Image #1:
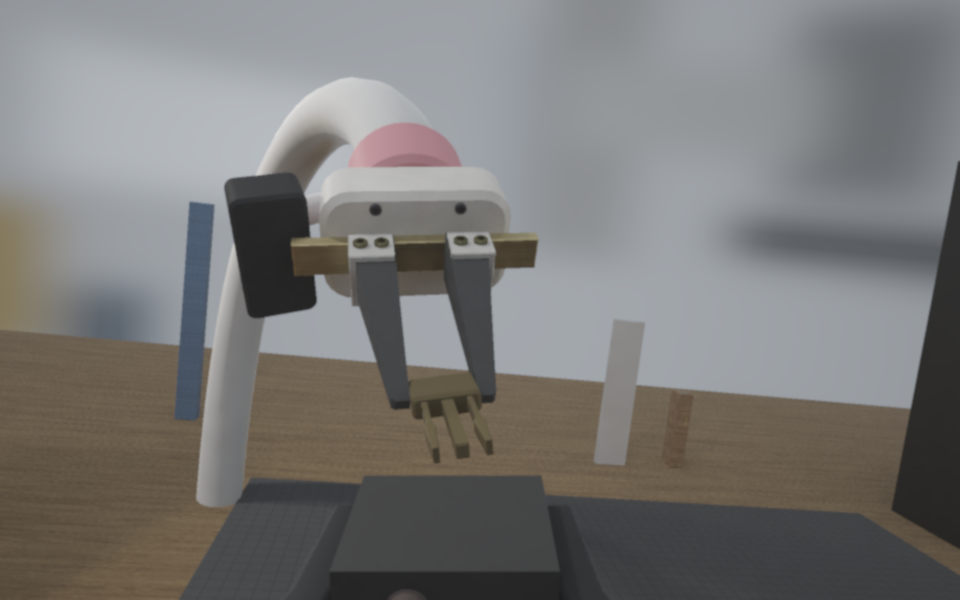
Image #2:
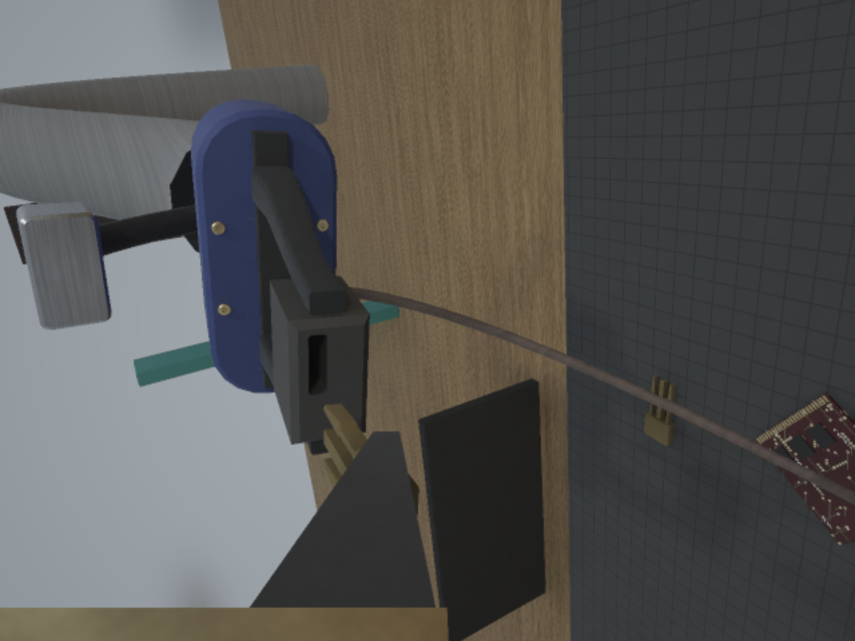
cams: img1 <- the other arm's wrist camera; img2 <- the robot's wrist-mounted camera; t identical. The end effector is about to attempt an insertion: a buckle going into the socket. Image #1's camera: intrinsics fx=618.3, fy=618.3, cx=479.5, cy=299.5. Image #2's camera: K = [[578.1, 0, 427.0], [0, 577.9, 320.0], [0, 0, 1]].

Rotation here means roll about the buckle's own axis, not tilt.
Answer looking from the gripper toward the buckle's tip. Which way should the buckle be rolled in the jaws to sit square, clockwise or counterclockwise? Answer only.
counterclockwise

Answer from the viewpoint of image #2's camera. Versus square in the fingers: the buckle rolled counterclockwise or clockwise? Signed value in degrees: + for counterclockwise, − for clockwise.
-3.9

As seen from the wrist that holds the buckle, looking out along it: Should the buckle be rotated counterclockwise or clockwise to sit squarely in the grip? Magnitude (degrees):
3.9° counterclockwise
